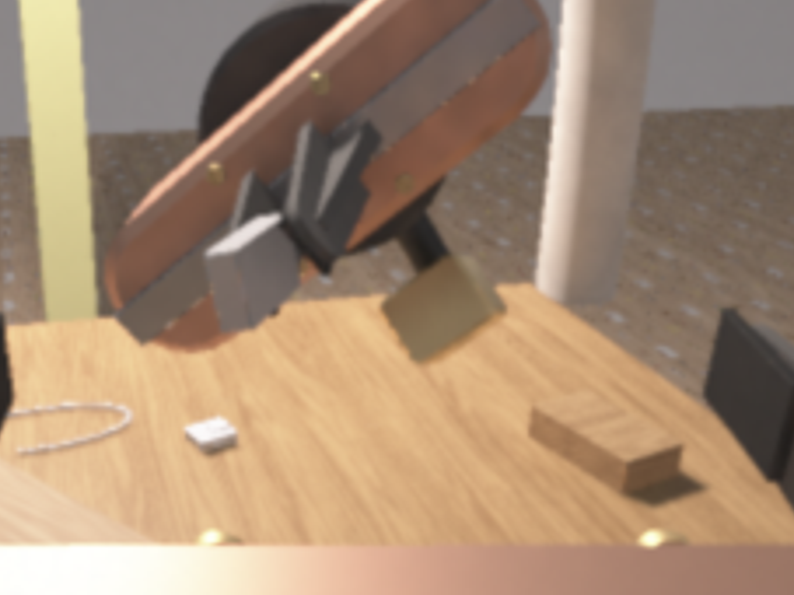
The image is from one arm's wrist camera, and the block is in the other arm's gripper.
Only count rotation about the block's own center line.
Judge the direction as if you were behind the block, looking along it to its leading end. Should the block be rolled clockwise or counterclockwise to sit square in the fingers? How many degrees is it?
28° clockwise
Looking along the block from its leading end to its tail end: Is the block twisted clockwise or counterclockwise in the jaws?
clockwise
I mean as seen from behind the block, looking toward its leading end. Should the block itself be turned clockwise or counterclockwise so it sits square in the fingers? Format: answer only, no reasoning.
clockwise
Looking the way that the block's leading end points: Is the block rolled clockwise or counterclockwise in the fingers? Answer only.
counterclockwise
